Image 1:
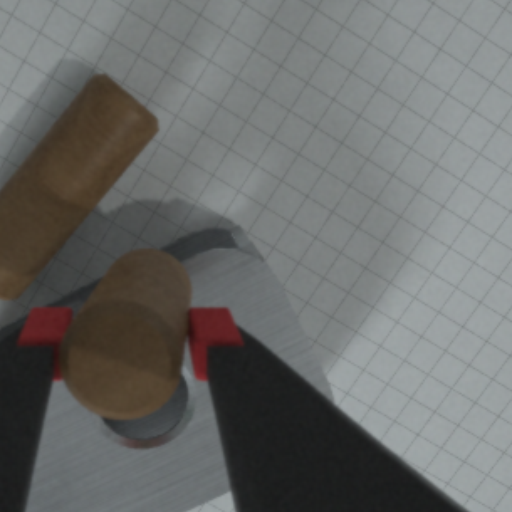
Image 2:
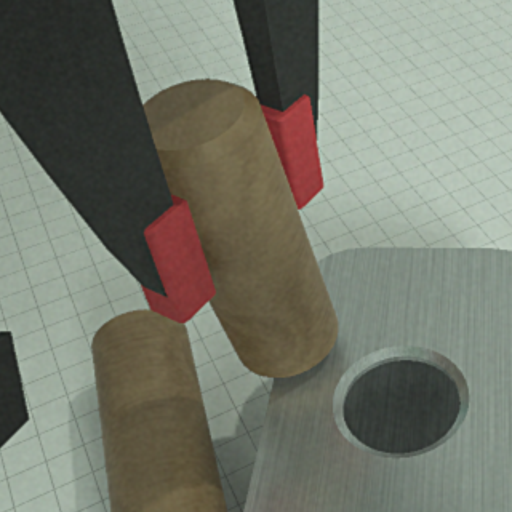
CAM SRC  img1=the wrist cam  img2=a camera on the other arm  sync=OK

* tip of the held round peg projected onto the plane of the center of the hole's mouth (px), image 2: x=290, y=343

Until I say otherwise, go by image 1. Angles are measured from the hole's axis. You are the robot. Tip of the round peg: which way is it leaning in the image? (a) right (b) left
a

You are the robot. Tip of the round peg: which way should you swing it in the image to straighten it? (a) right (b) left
b

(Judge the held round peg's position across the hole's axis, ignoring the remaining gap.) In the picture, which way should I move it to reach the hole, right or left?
left

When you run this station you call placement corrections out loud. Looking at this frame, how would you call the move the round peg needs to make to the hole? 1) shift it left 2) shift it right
1

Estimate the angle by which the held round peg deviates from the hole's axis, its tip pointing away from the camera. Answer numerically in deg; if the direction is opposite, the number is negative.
4

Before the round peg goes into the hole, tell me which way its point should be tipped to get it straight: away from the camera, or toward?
Toward
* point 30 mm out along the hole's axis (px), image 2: x=390, y=298

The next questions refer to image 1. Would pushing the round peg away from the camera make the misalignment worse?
No
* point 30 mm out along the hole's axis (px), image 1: x=143, y=451
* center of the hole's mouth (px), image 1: x=141, y=398
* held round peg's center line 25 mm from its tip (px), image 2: x=255, y=263
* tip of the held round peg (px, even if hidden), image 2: x=290, y=340
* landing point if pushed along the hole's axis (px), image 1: x=147, y=289
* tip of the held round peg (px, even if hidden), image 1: x=147, y=291
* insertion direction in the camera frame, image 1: [0.00, -0.24, 0.97]
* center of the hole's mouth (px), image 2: x=401, y=398

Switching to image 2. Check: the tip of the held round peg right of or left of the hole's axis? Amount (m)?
0.0201 m left

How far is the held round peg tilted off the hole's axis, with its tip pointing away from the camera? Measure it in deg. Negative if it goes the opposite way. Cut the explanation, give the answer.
2

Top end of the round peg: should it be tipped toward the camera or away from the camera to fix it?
away

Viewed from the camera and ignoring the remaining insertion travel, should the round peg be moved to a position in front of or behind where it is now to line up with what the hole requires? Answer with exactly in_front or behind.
in_front

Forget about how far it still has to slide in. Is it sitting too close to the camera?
No
